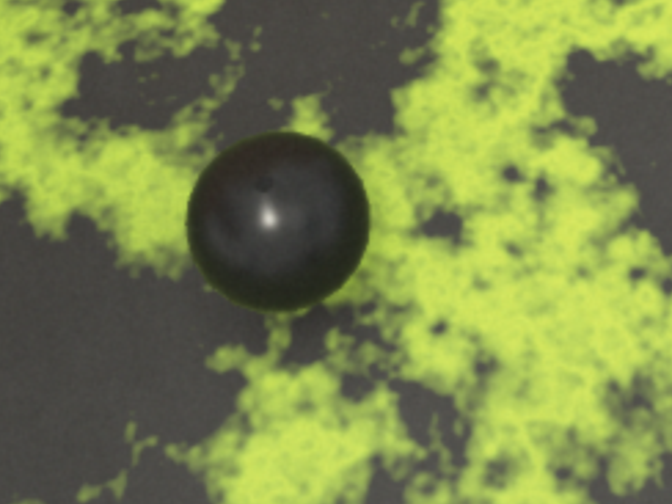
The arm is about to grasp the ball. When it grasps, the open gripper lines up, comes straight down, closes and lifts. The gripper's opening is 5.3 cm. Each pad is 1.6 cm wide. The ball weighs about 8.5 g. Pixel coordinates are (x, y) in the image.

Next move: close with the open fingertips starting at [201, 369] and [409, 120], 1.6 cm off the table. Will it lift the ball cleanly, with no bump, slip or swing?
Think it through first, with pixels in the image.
Way in: clear.
The fingers overlap it by 1.4 cm from their tips.
Width at the pads: 2.9 cm
Once gripped, the pads press on it about 10° from head-on.
Weight: about 8.5 g
Center of mass: [279, 221], 0.7 cm horizontally from the middle of where it's gripped
The pads can hold that.
Answer: Yes.
